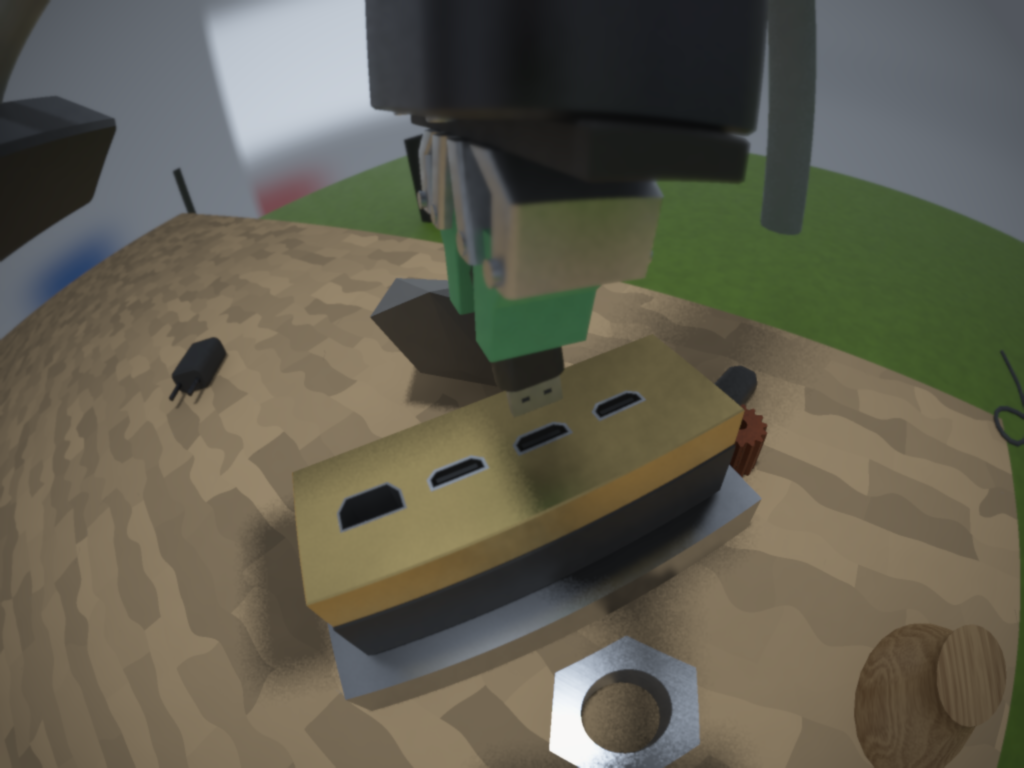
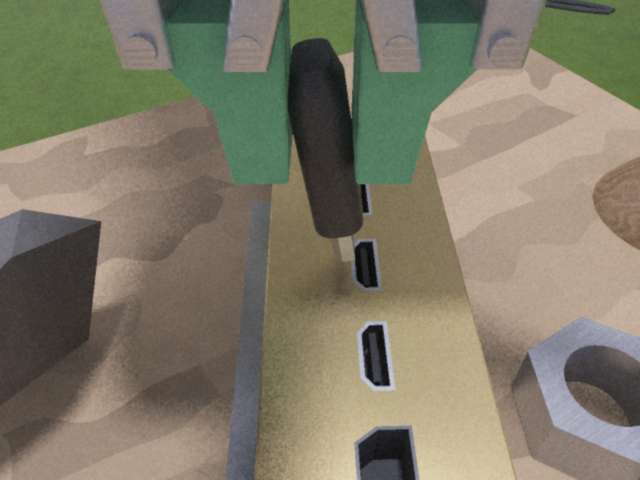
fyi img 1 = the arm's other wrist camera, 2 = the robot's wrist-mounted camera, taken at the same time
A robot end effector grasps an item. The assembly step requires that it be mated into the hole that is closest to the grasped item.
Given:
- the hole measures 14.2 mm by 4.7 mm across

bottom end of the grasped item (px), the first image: [535, 404]
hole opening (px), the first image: [541, 436]
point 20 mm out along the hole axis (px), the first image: [534, 378]
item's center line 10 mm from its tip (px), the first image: [529, 372]
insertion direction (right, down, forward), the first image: [0.13, 0.76, 0.64]
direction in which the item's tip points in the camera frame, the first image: [0.18, 0.83, 0.53]
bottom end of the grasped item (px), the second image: [343, 238]
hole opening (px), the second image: [365, 263]
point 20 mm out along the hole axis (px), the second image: [369, 199]
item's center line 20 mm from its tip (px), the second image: [331, 169]
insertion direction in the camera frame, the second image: [0.01, 0.70, 0.71]
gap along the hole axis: 6.9 mm
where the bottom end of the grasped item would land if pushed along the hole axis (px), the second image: [343, 259]
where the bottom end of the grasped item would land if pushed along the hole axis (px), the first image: [538, 423]
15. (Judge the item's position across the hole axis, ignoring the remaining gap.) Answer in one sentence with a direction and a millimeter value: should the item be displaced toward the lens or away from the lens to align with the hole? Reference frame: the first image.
It should be displaced 5.2 mm toward the lens.
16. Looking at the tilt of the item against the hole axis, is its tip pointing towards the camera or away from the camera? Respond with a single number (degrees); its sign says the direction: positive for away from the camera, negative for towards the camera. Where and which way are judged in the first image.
-8
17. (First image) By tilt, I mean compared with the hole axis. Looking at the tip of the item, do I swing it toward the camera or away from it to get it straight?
Away
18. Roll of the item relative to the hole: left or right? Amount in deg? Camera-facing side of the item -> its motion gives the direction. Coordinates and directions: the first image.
1° left
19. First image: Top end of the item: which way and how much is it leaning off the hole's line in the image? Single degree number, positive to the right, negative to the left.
-3°
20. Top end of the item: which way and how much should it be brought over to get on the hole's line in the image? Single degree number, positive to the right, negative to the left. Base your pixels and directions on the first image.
3°
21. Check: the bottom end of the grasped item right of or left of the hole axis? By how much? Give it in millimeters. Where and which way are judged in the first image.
0.3 mm left
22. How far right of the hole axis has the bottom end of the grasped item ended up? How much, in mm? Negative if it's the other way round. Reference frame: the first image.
-0.3
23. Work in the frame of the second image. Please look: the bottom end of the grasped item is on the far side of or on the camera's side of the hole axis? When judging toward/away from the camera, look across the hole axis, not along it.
far side
